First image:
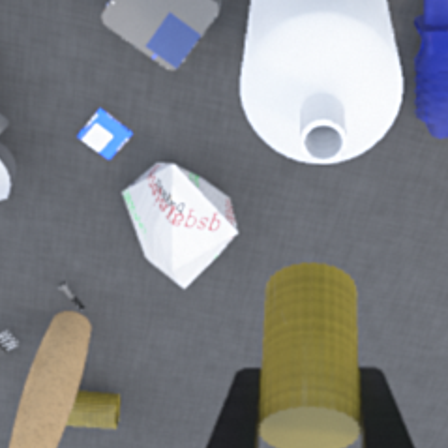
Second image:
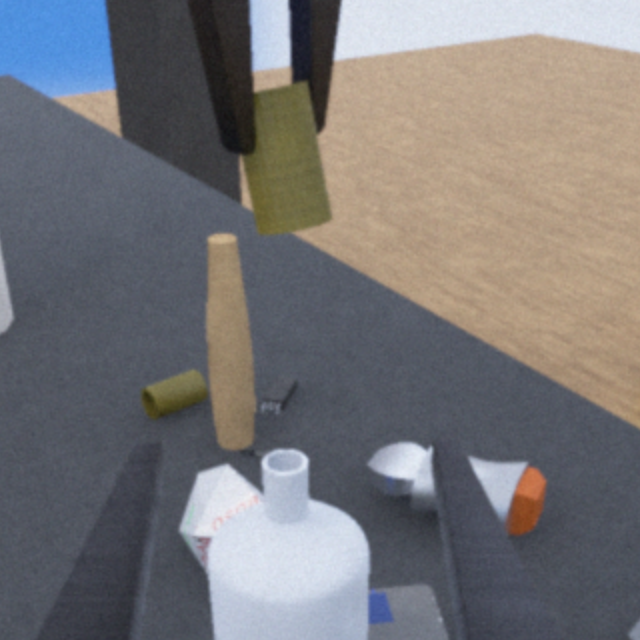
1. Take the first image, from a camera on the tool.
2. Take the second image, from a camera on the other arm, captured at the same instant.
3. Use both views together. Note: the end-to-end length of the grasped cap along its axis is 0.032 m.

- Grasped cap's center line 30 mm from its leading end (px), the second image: [269, 96]
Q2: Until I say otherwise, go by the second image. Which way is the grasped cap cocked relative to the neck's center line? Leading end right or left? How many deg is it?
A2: Right, 9.9 deg
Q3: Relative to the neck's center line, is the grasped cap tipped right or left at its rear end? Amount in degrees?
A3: Left, 9.9 deg
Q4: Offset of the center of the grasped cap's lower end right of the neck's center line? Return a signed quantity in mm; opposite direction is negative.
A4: 4.6
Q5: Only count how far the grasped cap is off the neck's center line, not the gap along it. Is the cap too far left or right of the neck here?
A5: right
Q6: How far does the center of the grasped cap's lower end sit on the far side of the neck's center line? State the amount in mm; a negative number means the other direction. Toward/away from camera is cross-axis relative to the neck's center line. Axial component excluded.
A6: 0.5
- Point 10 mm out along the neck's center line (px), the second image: [283, 430]
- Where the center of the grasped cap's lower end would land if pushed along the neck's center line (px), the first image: [309, 132]
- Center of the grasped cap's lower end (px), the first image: [311, 290]
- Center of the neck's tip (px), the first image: [323, 142]
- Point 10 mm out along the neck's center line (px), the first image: [324, 161]
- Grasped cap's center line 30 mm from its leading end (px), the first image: [309, 423]
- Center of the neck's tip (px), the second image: [284, 461]
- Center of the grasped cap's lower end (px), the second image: [295, 225]
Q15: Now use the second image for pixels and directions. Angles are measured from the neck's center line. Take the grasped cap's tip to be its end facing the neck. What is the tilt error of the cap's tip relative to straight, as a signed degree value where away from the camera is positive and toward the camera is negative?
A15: -11.6°
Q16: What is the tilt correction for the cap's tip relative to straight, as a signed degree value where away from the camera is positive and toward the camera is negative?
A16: +11.6°
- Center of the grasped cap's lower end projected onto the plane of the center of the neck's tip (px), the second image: [301, 460]
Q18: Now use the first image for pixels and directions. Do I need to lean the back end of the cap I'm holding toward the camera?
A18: Yes.
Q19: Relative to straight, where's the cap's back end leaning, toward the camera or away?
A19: It's leaning away from the camera.
